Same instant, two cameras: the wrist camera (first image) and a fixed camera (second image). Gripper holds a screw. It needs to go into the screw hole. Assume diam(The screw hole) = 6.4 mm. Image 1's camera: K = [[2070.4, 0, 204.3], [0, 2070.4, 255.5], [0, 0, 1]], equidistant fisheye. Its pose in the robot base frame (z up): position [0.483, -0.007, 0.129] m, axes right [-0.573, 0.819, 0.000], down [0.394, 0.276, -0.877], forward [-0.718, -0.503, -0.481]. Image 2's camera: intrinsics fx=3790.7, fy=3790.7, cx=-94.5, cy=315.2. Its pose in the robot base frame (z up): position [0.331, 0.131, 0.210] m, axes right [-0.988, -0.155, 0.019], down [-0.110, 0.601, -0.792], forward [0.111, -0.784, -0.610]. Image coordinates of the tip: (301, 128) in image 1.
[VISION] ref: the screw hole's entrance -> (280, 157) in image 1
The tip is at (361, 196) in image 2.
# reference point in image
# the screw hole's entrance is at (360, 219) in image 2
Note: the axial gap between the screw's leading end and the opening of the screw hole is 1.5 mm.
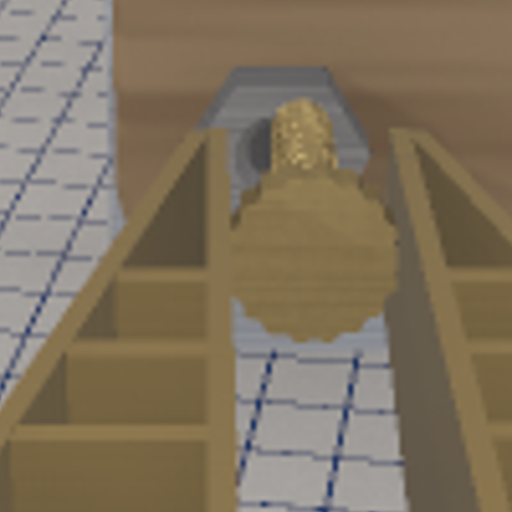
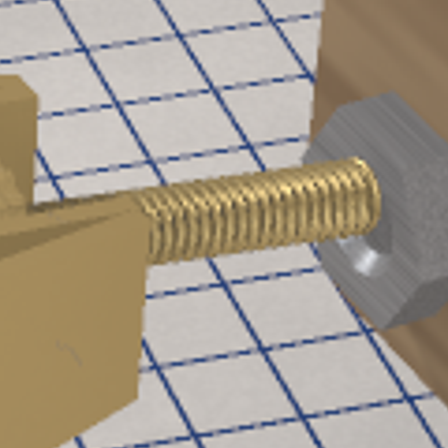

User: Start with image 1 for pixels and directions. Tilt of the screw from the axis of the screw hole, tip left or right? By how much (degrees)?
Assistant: right, 0.4°
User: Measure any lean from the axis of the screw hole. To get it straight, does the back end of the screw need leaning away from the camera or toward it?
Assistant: Away from the camera
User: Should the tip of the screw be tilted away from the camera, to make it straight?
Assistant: No
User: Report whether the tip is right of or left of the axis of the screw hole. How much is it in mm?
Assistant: right, 2.2 mm
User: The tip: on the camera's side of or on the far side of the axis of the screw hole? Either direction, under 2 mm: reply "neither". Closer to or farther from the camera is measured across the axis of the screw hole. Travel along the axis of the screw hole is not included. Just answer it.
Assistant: camera's side
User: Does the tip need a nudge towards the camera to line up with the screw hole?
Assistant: no
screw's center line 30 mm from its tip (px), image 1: (310, 237)
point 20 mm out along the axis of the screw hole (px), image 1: (288, 256)
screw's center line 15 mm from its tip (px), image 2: (188, 220)
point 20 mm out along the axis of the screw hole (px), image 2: (129, 285)
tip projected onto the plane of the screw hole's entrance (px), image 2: (378, 191)
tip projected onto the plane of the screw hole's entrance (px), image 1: (301, 121)
